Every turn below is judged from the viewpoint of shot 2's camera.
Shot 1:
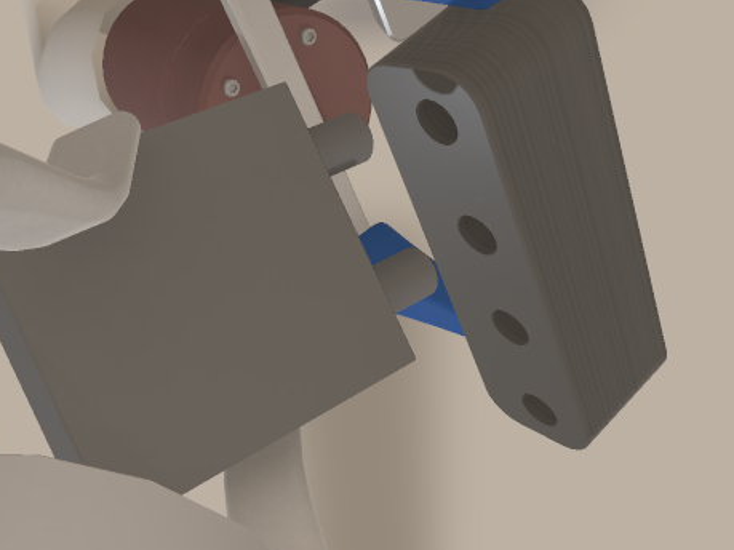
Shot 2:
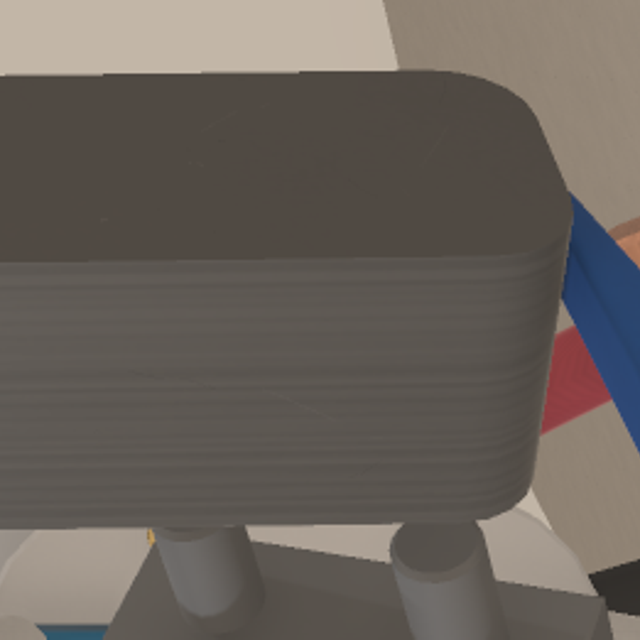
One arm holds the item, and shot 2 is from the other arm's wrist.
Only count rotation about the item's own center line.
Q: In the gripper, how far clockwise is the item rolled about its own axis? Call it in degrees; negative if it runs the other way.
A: +29

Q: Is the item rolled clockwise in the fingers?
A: Yes
